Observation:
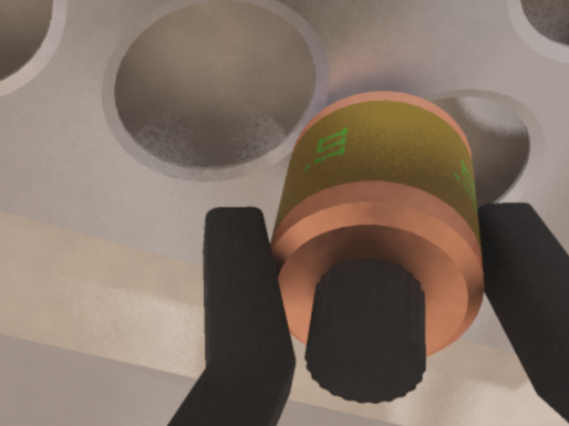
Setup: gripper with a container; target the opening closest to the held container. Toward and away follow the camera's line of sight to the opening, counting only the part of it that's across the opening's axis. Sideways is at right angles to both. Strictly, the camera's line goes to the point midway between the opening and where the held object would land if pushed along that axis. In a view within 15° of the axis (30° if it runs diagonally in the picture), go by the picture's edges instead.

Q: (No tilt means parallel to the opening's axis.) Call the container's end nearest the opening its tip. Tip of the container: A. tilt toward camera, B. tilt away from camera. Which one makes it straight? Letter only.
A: A

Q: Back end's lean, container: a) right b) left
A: b

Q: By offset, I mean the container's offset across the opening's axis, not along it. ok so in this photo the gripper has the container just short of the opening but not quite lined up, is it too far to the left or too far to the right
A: too far to the left

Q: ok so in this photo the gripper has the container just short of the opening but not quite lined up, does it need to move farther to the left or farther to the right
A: farther to the right

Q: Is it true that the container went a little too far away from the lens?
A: No

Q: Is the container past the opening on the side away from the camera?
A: No
